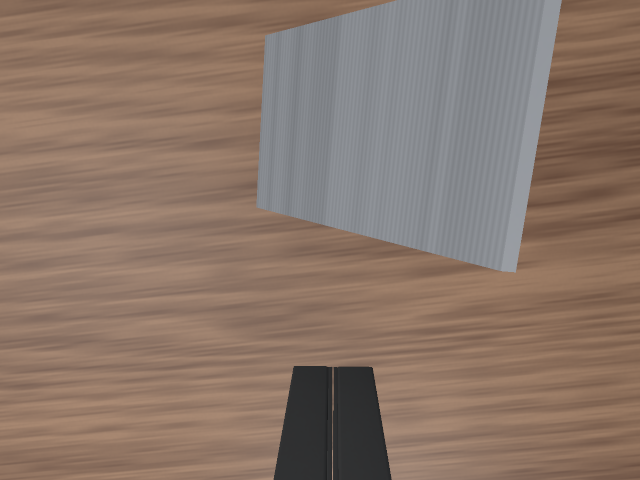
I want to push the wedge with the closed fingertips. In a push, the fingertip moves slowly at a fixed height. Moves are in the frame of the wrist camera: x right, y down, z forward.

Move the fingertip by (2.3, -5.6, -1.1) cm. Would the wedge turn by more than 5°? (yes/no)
yes
